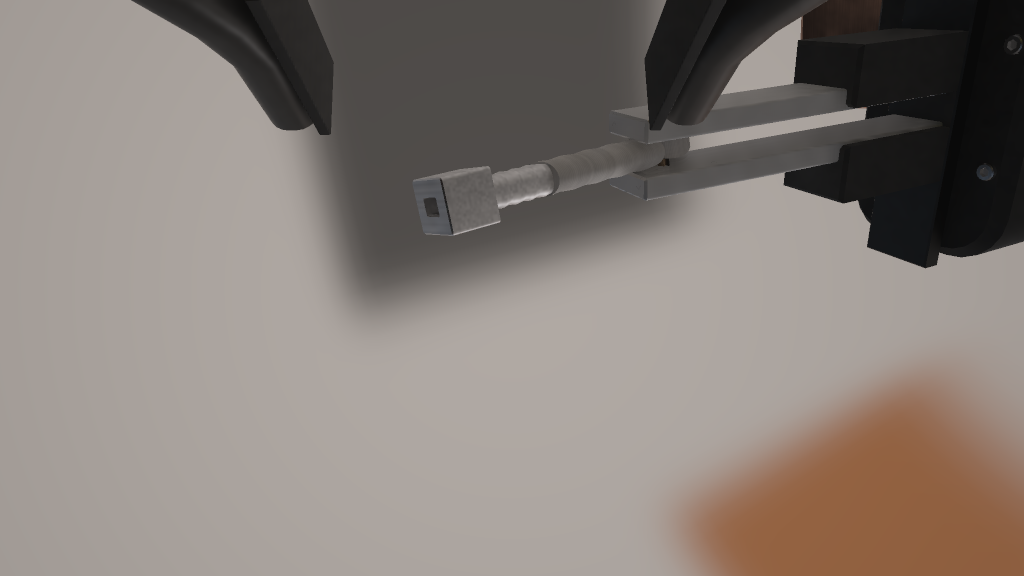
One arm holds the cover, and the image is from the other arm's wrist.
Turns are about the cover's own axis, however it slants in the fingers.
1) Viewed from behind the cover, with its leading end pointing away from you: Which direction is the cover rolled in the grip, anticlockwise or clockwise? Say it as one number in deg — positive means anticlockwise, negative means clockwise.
-12.9
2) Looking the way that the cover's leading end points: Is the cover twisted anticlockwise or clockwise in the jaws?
Clockwise
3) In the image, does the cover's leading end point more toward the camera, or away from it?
Toward
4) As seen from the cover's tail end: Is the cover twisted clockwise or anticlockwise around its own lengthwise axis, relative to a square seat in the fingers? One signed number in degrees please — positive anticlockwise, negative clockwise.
-12.9
